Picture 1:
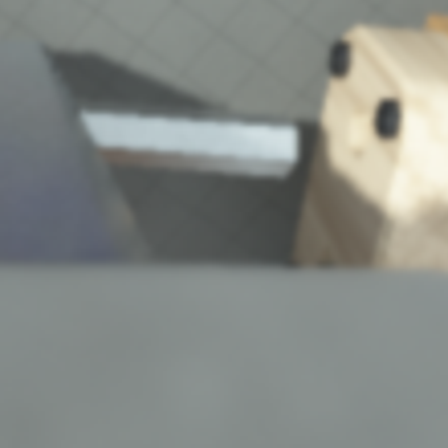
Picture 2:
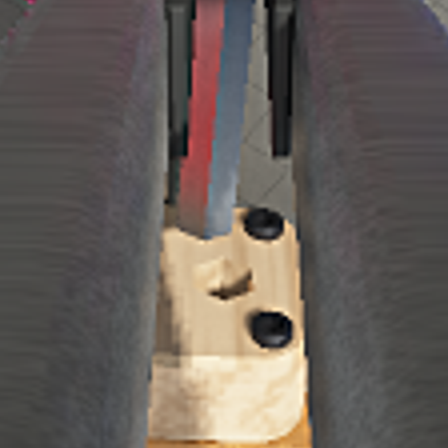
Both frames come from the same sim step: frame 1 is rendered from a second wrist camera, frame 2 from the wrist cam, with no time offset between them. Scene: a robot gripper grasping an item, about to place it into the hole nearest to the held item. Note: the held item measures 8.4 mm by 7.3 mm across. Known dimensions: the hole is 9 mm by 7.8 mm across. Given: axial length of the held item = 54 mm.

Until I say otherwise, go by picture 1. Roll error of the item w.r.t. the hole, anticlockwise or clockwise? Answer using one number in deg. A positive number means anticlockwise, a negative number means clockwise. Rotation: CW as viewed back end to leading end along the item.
-1
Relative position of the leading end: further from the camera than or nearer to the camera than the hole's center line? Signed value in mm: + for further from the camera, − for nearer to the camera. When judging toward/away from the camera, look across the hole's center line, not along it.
+0.9
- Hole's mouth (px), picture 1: (359, 128)
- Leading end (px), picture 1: (290, 146)
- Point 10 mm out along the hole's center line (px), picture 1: (288, 123)
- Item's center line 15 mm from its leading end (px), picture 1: (183, 138)
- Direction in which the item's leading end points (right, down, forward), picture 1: [1.00, 0.08, 0.05]
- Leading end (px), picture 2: (204, 224)
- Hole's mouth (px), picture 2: (223, 278)
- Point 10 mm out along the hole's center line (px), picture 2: (229, 218)
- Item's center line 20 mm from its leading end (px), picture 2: (215, 94)
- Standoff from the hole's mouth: 9.2 mm
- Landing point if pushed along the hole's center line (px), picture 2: (199, 279)
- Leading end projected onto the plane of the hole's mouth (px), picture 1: (355, 151)
